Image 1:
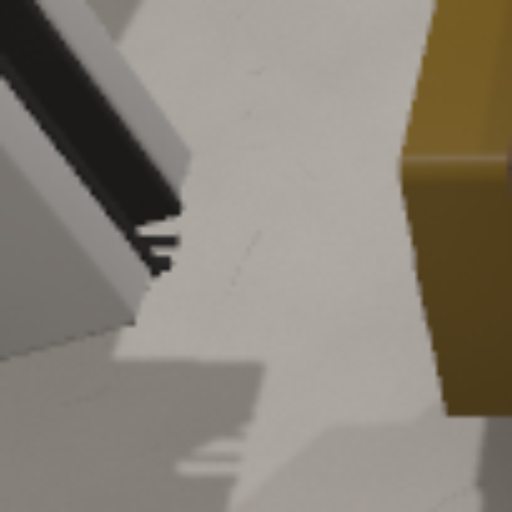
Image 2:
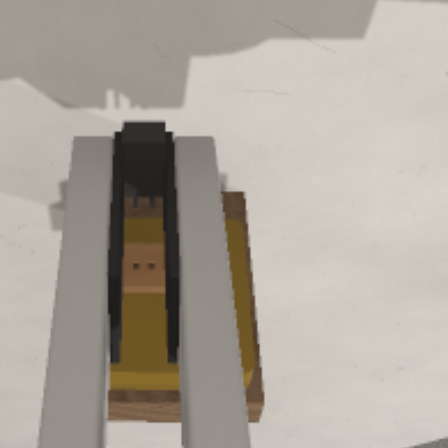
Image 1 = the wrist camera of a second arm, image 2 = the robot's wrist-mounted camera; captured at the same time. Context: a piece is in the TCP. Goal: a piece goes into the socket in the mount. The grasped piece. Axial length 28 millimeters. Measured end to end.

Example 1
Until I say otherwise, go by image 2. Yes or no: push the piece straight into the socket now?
Yes. It's lined up and straight, so guide it straight in.

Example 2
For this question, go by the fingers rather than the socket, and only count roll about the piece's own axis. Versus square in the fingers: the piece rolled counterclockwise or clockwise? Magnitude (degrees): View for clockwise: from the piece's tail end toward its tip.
Unclear from this view: somewhere between 17° clockwise and 12° counterclockwise. I'd look again from closer, or from another side.

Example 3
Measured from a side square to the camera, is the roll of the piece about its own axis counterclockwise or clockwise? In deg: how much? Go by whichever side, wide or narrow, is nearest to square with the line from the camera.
Can't tell exactly from this view: probably between 25° clockwise and 4° counterclockwise. I'd look again from closer, or from another side.
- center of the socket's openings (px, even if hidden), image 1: (429, 249)
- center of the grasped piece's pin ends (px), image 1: (174, 252)
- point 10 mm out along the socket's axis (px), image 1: (337, 250)
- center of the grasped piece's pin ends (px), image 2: (143, 205)
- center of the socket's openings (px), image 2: (144, 265)
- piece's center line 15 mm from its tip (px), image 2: (143, 167)
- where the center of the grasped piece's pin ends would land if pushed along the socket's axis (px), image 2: (144, 265)
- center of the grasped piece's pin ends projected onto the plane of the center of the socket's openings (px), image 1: (429, 249)
